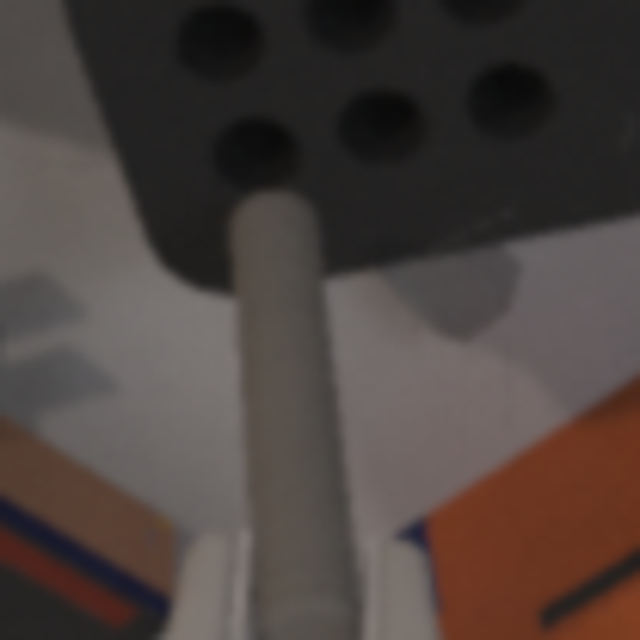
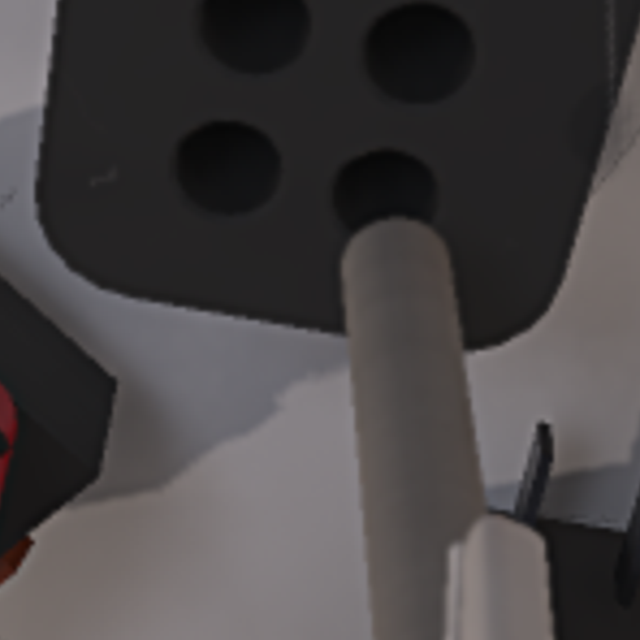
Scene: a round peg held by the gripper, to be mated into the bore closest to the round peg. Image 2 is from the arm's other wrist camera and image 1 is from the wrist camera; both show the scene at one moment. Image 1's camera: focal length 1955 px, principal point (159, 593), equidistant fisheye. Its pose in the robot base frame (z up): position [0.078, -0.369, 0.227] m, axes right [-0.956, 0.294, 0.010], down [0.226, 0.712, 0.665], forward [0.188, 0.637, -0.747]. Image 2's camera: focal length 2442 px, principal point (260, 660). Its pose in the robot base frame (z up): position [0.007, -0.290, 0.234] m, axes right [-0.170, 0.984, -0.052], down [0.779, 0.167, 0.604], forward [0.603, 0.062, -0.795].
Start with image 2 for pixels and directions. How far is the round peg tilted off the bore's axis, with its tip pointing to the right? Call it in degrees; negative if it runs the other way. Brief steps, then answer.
Tip at (394, 260)
30 mm back along its center line: (421, 486)
If it were straight, that would be at (383, 502)
The difference has a component of 36.8 px to the right
At about 14.87 px/mm, that's 36.8 / 14.87 = 2.5 mm
Its rear end leans asin(2.5 / 30) = 5° that way, so its tip points to the left
Answer: -5
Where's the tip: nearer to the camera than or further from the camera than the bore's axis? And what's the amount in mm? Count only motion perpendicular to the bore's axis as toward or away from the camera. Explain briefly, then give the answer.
Image 2: tip at (394, 260), bore at (385, 200)
Image 1: tip at (273, 222), bore at (255, 158)
Let g be the gap along the axis, d the offset away from image 2's camera, and s the offset to the right in image 2
s ≈ 0.9 mm
In image 2 it looks 4.5 mm out along the axis: 0.52 g + 0.86 d = 4.5
In image 1 it looks 2.0 mm across the axis (right is positive): -0.89 d + 0.46 s = 2.0
Solving: g = 11.6 mm, d = -1.8 mm
Answer: Nearer, 1.8 mm
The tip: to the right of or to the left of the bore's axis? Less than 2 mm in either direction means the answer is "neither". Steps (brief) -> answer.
Tip at (394, 260), bore at (385, 200)
Gap along the axis ≈ 11.6 mm
Pushed straight in, it lands at (398, 182)
Its miss has a component of 11.6 px to the right
Scale that way ≈ 12.44 px/mm
Offset = 11.6 / 12.44 = 0.9 mm
Answer: neither
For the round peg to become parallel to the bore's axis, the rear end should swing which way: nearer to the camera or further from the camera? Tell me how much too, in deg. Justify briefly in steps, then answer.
If it were straight, the round peg would be seen about 32° from end-on
It's seen about 30° from end-on
Its rear end leans 32 - 30 = 2° nearer to the camera, so its tip points further from the camera
Answer: Further, 2°
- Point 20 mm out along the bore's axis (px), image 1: (250, 269)
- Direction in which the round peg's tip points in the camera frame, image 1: [-0.01, -0.72, 0.69]
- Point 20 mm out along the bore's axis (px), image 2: (378, 341)
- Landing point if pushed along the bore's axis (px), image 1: (275, 160)
